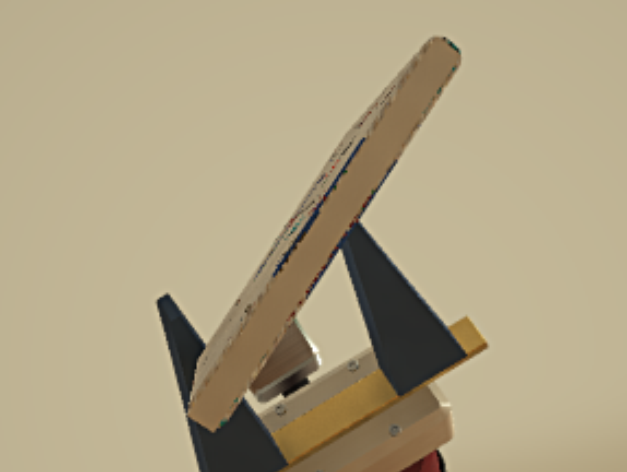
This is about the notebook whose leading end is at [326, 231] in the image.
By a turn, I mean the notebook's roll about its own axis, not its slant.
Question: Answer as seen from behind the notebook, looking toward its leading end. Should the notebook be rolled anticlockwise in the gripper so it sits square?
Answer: Yes
